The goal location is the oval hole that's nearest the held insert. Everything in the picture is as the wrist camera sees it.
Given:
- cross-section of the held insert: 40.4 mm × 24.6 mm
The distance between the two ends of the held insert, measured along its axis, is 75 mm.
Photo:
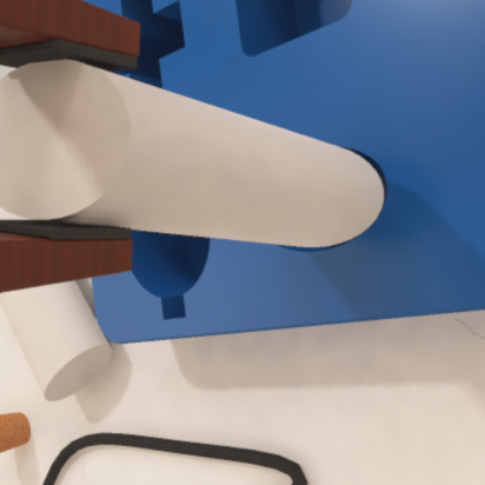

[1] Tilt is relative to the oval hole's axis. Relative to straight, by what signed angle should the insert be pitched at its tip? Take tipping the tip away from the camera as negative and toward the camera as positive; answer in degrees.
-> +2.6°
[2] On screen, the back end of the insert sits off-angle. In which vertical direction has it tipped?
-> Up
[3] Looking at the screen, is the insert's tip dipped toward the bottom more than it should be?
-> Yes
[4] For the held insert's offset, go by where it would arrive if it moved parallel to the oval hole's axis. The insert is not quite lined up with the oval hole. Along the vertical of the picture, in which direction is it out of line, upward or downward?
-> Upward
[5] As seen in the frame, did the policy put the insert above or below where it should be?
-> Above
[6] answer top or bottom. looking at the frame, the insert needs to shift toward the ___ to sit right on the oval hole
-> bottom
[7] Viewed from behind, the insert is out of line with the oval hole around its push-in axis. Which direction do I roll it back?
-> Counterclockwise
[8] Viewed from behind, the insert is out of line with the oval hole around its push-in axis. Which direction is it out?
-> Clockwise
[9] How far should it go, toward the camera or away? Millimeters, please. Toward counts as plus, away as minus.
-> -8.2 mm
